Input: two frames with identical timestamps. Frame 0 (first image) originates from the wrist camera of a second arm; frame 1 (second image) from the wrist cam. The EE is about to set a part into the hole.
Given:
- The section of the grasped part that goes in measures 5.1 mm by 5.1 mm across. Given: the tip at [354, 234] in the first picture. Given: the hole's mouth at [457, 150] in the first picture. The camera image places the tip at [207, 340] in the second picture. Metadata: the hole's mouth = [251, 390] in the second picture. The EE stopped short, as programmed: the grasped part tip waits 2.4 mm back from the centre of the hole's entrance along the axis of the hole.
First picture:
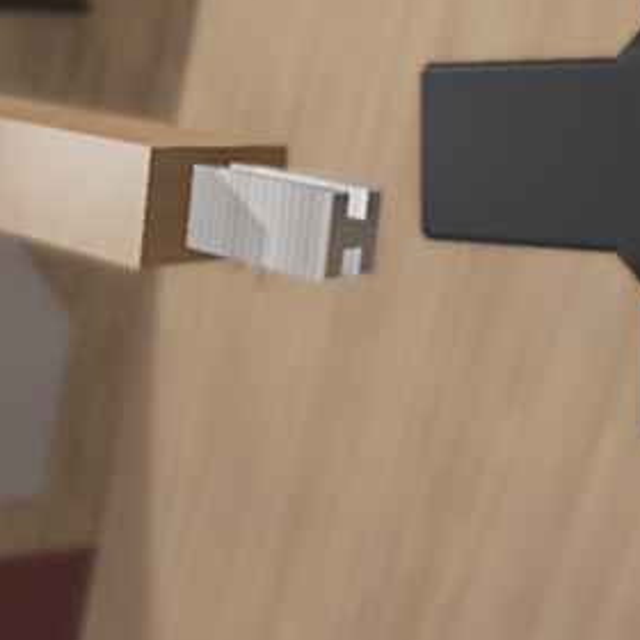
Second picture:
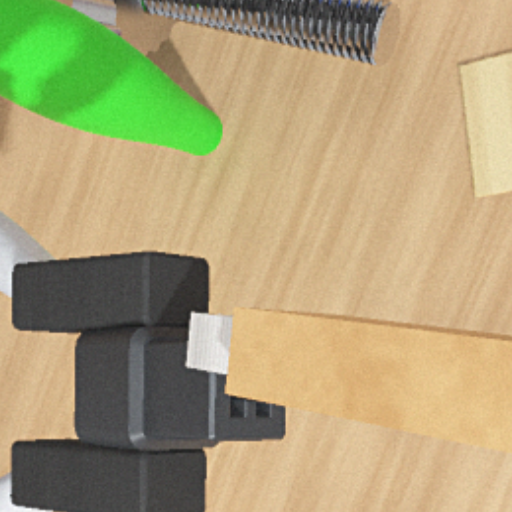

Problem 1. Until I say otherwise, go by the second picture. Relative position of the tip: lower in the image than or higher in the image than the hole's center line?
Higher
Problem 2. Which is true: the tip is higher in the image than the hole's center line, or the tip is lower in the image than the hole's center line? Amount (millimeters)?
4.9 mm higher
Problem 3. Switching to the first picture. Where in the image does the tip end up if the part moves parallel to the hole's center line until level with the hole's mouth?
[393, 237]
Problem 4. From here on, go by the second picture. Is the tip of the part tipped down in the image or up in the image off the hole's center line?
Up
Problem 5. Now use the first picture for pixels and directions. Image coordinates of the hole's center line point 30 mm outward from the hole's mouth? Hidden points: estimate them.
[80, 143]
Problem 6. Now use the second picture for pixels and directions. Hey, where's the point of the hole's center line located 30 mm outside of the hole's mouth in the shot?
[498, 396]
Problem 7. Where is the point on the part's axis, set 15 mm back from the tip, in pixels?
[326, 359]
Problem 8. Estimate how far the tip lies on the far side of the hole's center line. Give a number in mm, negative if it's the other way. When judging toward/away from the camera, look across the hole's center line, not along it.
-7.6
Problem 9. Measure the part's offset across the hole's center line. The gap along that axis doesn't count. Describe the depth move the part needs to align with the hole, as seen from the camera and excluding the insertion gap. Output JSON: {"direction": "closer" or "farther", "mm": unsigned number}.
{"direction": "farther", "mm": 7.6}
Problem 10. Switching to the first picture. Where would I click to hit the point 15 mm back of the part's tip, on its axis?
[159, 190]
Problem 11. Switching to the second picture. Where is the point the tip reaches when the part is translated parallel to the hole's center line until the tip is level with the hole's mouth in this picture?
[191, 340]
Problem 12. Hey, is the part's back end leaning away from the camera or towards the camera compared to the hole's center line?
Away
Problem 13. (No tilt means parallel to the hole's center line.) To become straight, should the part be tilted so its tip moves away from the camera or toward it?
It should be tilted so its tip moves away from the camera.
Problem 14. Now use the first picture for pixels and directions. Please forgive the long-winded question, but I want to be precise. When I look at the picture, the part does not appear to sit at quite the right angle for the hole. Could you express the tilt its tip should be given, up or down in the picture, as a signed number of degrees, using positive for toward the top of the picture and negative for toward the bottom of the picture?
+7°
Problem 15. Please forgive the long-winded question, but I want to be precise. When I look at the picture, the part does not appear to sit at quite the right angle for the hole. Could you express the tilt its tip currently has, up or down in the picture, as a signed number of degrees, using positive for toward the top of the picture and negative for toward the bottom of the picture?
-7°
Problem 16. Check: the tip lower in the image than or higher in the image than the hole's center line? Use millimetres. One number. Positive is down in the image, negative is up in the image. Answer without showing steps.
5.2
